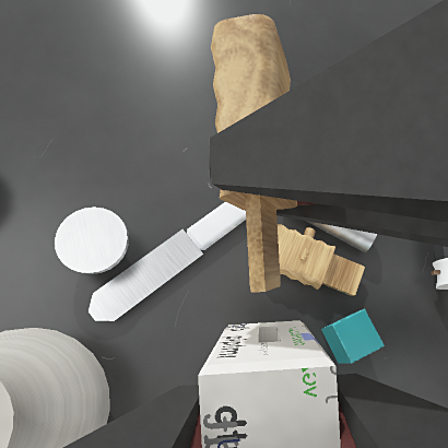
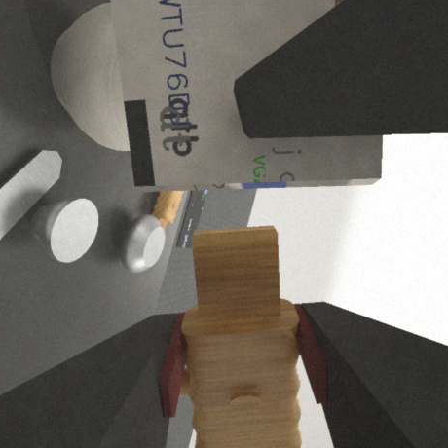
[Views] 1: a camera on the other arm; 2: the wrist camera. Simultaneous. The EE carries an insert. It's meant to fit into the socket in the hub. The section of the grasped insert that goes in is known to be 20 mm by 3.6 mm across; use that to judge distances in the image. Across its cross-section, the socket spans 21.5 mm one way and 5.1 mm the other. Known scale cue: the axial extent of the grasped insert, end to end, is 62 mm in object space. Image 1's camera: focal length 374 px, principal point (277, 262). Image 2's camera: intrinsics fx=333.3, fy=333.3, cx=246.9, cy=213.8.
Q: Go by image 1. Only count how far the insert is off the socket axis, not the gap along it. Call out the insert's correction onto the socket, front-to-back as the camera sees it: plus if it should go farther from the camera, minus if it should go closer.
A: -1.8 mm
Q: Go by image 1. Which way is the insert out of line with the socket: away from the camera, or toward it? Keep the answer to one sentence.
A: It is out of line away from the camera.
